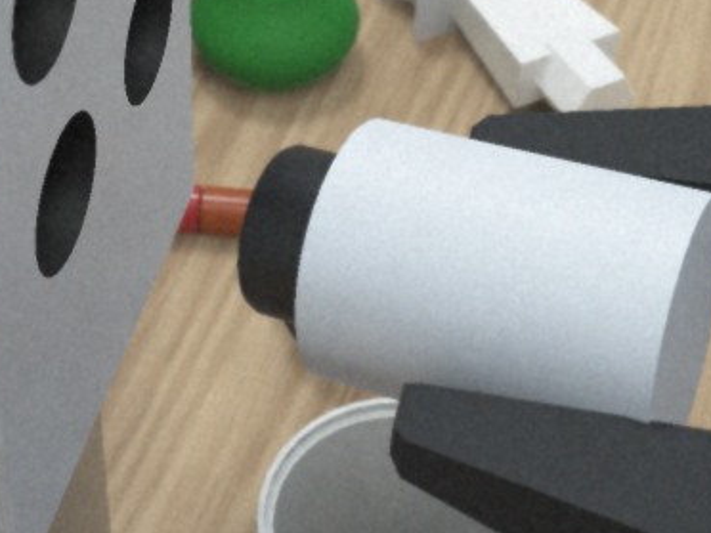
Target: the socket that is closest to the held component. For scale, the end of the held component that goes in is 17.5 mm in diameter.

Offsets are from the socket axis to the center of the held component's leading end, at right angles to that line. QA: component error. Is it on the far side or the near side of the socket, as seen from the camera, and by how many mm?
Near side, 1.6 mm

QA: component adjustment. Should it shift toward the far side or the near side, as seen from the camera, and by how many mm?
Far side, 1.6 mm

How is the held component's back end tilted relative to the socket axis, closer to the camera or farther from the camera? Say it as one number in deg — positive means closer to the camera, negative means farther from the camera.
+13

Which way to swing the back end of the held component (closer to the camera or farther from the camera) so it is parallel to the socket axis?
farther

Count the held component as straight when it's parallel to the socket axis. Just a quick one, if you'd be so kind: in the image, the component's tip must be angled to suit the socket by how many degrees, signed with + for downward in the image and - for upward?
+2°

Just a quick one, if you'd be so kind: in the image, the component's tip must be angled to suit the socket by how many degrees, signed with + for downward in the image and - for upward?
+2°
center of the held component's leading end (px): [275, 227]
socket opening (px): [67, 193]
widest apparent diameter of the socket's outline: 171 px
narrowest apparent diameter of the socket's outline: 49 px
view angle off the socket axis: 73°

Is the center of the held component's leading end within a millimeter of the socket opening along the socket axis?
no
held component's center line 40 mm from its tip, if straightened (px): [682, 315]
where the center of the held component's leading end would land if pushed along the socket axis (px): [65, 181]
